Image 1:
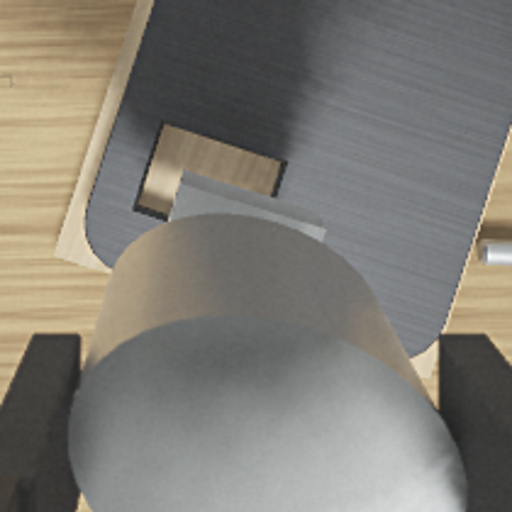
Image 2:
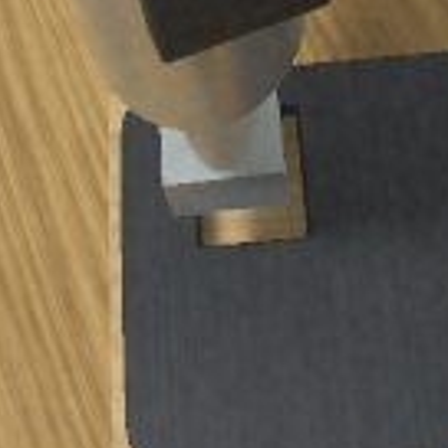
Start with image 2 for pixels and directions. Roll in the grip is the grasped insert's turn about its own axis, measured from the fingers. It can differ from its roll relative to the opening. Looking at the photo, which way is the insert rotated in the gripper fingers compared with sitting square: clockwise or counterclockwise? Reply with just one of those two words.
clockwise
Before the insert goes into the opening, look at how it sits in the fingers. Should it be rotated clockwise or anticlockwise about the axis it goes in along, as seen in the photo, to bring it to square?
It should be rotated anticlockwise.
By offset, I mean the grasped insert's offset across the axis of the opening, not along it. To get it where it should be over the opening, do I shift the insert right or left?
right
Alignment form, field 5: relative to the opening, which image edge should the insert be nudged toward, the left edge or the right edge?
Right edge
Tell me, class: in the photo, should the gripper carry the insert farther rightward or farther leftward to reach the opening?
It should carry it farther rightward.
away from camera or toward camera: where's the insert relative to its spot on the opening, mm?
toward camera, 5.1 mm
